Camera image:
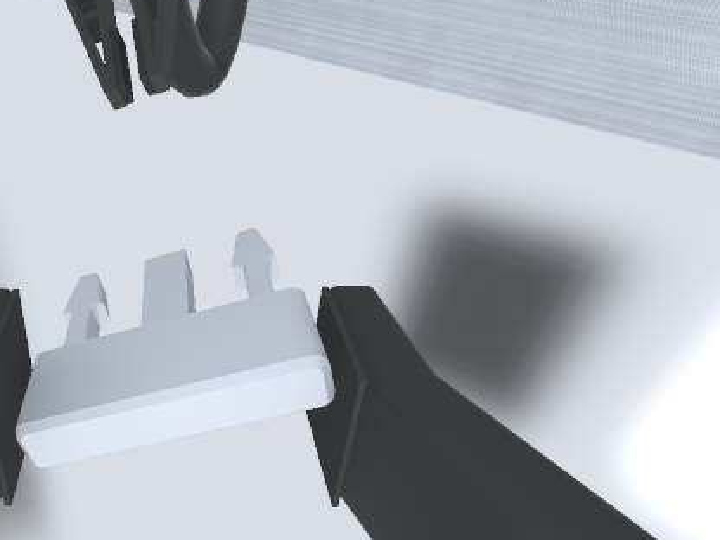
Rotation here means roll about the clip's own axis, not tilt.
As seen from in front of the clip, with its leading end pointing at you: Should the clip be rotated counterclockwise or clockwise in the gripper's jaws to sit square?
Counterclockwise
